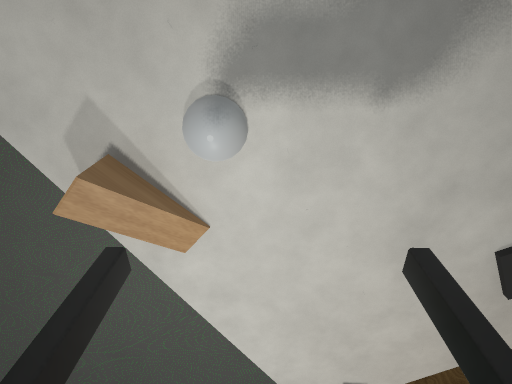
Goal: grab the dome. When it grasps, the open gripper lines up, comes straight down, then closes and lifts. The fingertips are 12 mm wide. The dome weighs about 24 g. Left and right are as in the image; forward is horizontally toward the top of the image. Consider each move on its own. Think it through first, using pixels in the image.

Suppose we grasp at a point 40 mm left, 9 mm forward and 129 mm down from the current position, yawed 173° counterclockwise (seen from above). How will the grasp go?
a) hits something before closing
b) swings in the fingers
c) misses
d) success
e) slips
Open fingertips: (145, 128) and (279, 144)
Their height above the table: 18 mm
Way in: clear.
The fingers overlap it by 9 mm from their tips.
They meet a corner or a slope.
That's too steep for friction to hold.
Answer: e

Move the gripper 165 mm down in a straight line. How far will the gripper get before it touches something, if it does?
Path of the gripper's tip: (264, 257) to (264, 134)
Height above the table: 147 mm to -17 mm
After 126 mm, a finger hits the dome at (195, 144).
Answer: About 126 mm
